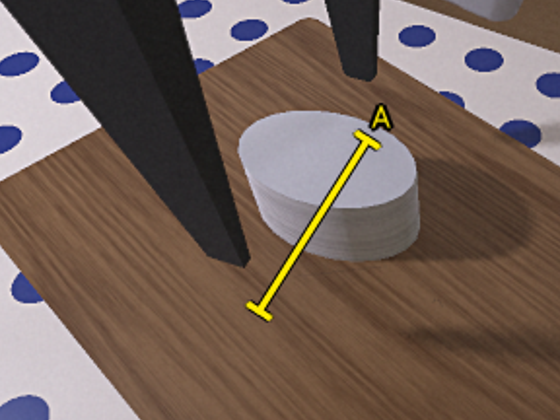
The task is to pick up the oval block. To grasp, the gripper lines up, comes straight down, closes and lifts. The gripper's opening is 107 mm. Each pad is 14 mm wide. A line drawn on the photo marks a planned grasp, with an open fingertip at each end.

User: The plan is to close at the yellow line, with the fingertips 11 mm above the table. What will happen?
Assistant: It's held firmly, and lifts cleanly.
